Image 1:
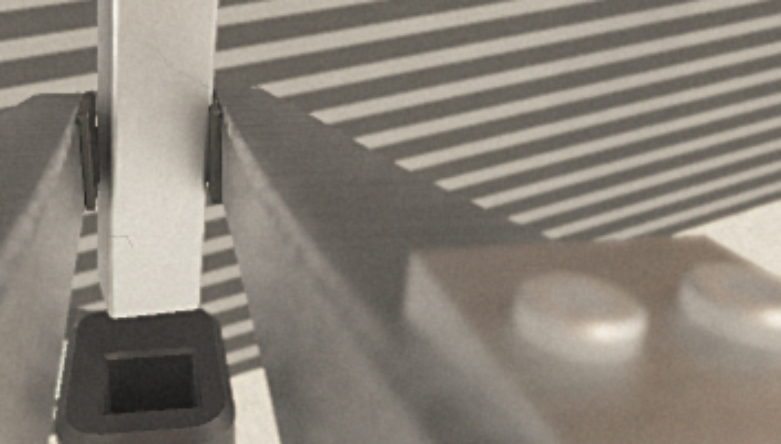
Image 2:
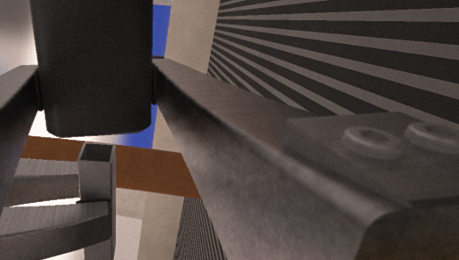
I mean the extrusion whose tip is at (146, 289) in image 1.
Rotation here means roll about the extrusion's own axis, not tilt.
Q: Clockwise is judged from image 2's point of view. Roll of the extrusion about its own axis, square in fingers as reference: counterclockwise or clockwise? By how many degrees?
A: 11° clockwise
